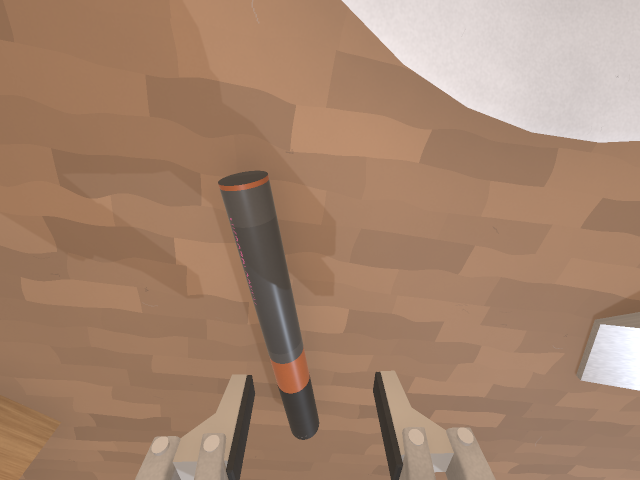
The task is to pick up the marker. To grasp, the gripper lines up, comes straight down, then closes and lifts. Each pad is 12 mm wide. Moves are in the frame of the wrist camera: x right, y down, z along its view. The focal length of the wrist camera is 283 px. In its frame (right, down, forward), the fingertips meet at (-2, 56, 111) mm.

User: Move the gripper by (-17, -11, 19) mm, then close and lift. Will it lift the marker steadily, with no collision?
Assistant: Yes

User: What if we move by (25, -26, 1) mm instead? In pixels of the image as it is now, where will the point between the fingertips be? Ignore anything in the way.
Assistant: (377, 316)

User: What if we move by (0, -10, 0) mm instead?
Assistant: (314, 357)

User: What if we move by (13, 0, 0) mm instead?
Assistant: (346, 382)

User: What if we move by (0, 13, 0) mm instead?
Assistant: (314, 416)
